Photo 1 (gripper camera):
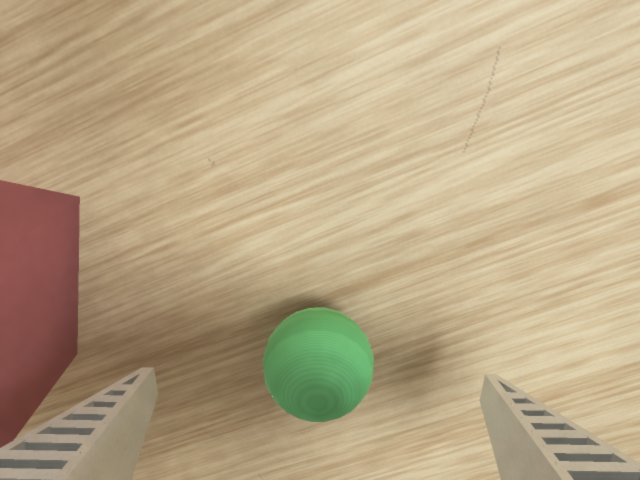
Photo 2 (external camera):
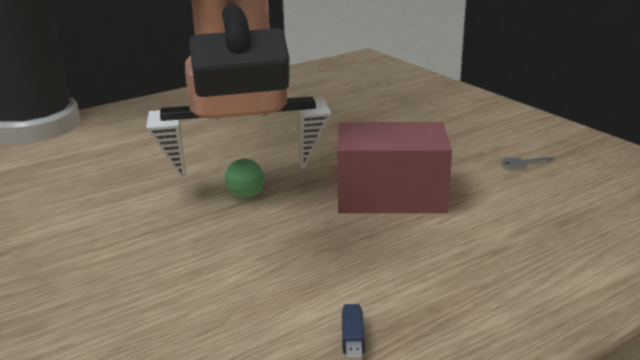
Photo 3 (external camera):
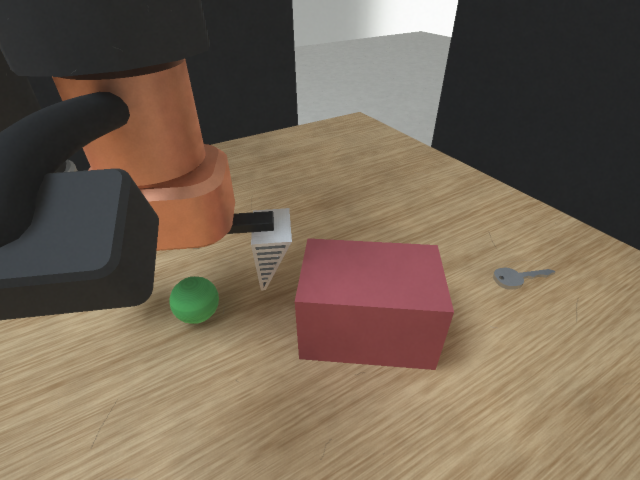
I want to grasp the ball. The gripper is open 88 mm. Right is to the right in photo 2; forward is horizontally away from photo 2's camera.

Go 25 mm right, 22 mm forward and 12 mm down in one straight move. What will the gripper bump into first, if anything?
The block
